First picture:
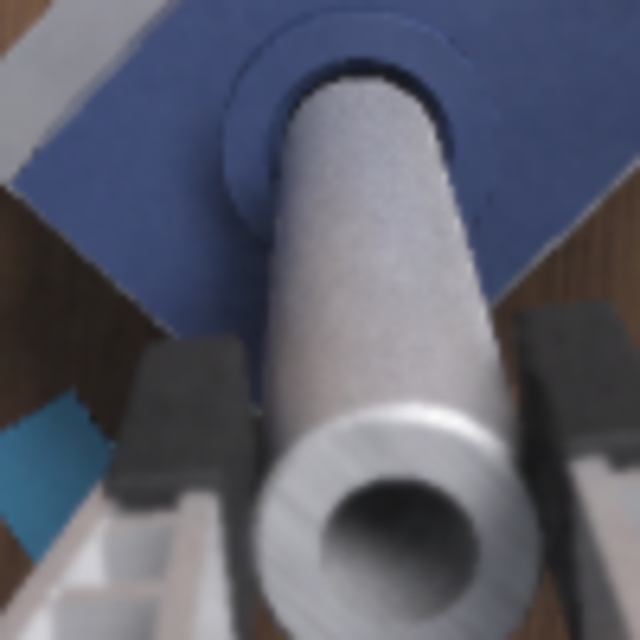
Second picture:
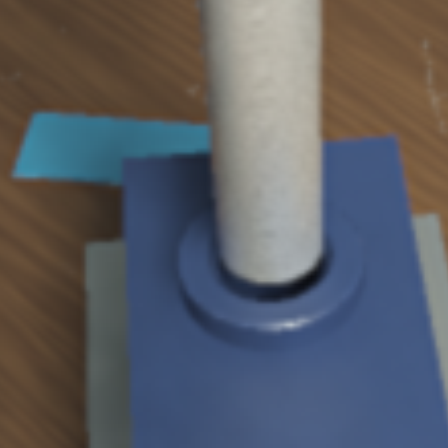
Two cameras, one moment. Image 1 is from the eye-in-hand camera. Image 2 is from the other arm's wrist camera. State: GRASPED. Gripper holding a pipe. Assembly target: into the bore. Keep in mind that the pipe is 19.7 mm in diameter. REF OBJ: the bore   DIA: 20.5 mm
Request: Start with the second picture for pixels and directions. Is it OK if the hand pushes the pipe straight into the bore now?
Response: Yes. It's lined up and straight, so guide it straight in.
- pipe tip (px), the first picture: (359, 154)
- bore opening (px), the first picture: (359, 150)
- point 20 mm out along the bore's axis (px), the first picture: (363, 187)
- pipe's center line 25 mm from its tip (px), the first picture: (364, 202)
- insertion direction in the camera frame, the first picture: [0.03, -0.21, 0.98]
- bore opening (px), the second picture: (270, 254)
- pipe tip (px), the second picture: (270, 243)
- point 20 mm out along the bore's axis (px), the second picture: (266, 183)
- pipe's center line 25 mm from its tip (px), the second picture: (266, 152)
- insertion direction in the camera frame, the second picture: [0.05, 0.65, 0.76]
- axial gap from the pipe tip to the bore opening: 3.3 mm
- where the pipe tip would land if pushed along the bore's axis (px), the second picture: (271, 254)
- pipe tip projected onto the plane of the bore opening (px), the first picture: (359, 148)
